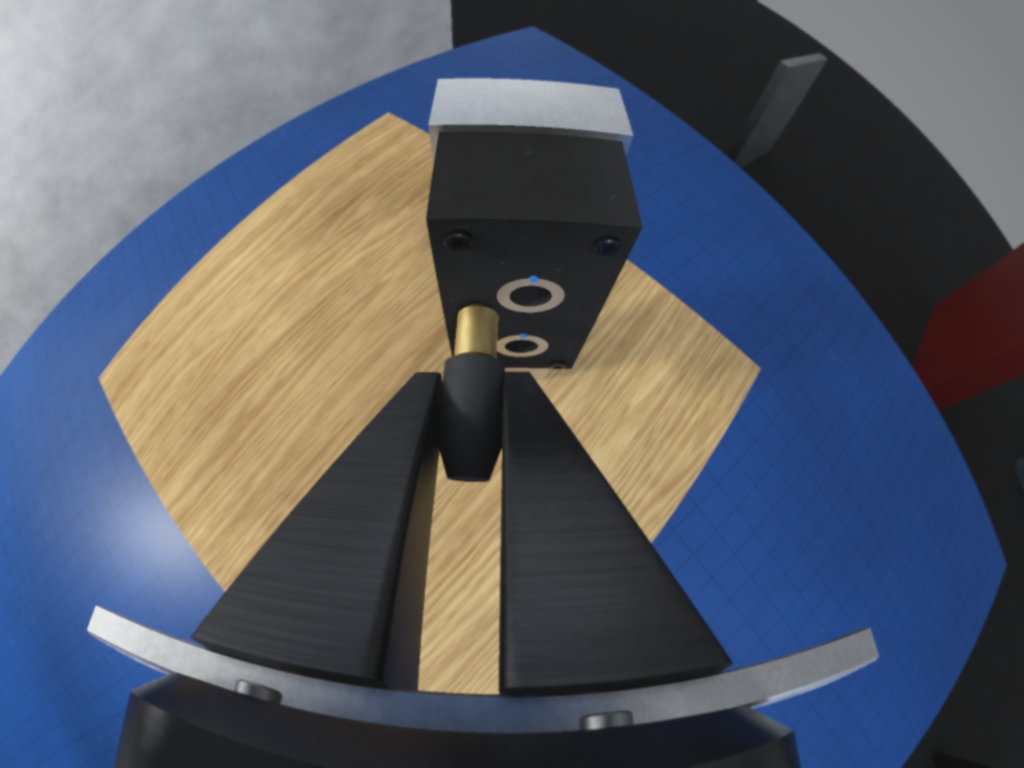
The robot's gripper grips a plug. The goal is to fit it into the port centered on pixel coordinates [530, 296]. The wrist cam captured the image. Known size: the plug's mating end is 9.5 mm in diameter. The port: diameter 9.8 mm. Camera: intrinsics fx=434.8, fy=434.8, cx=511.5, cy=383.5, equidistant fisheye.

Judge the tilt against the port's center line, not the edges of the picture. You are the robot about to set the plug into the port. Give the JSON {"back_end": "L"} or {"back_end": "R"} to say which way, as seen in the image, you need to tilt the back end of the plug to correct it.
{"back_end": "R"}

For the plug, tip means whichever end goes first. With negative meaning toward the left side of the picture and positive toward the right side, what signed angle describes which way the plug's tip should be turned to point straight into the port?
-2°

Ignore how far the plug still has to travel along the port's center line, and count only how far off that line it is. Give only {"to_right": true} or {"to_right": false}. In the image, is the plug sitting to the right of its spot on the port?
{"to_right": false}

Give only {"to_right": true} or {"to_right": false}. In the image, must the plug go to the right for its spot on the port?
{"to_right": true}

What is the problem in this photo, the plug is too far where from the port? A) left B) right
A

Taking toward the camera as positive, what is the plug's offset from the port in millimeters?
-3 mm
